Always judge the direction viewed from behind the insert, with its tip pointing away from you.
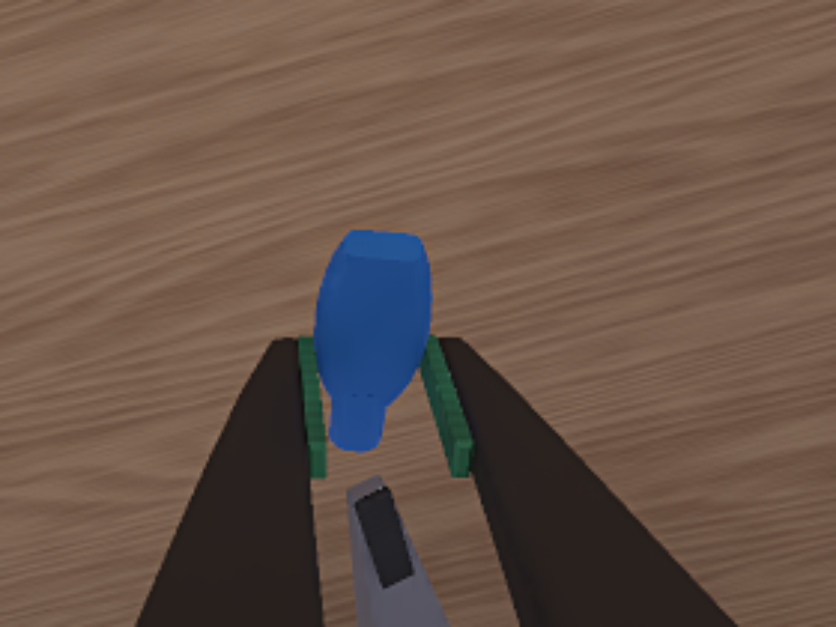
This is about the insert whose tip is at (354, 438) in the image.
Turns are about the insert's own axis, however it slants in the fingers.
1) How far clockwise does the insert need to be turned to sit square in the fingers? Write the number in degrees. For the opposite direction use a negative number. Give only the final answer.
-7
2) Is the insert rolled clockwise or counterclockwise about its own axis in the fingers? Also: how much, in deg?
Clockwise, 7 degrees
